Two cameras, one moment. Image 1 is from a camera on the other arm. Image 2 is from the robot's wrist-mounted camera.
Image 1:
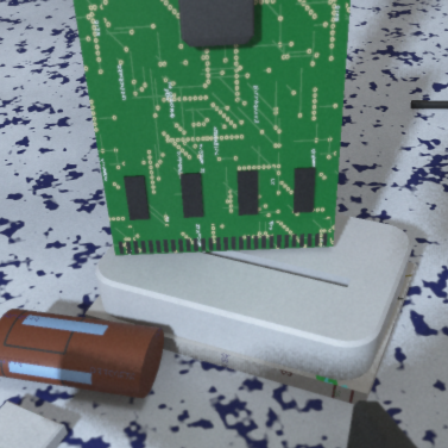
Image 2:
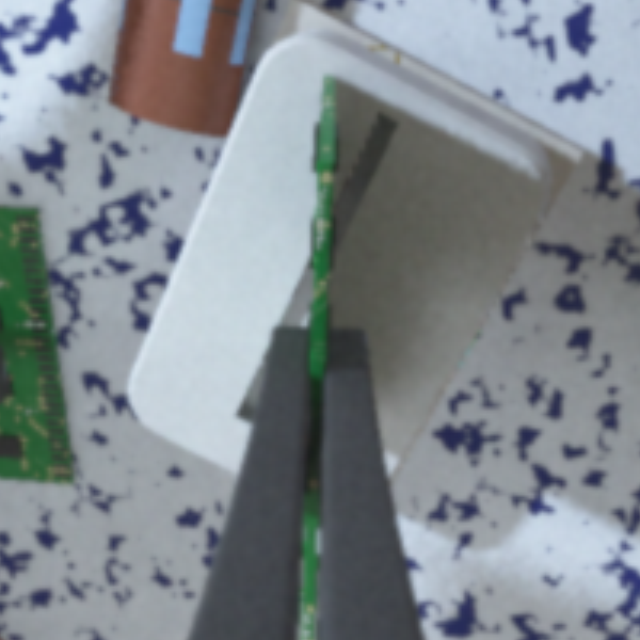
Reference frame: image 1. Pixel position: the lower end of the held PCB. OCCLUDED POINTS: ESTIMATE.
(223, 250)
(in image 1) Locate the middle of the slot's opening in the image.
(239, 257)
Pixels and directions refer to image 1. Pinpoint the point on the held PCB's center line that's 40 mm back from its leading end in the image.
(215, 83)
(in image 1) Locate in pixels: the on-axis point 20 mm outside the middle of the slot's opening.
(238, 188)
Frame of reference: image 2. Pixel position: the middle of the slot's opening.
(310, 280)
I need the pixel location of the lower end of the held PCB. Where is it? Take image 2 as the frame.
(322, 258)
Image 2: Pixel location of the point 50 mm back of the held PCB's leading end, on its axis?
(317, 377)
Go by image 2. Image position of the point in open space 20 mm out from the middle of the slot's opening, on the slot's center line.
(280, 322)
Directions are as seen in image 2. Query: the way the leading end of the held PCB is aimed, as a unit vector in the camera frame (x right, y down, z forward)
[-0.05, -0.40, 0.91]
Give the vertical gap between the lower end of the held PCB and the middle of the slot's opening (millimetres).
0.8 mm
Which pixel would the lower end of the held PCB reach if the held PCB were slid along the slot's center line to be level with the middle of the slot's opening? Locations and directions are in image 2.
(323, 256)
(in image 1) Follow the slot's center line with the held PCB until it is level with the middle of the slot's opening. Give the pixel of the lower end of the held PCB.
(223, 252)
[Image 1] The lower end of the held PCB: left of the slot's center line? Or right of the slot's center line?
left
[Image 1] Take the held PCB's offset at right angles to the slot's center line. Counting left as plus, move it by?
-4.3 mm
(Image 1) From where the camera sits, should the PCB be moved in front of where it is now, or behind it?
in front
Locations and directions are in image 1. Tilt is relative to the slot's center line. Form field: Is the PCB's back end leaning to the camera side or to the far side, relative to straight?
The back end leans 12° to the far side.
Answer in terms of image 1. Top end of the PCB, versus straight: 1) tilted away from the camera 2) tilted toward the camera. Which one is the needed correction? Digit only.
2
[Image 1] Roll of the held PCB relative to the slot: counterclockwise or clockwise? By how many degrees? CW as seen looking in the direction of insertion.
counterclockwise, 23°
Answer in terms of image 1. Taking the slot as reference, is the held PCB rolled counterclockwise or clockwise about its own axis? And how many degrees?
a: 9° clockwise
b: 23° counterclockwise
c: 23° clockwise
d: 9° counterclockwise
b
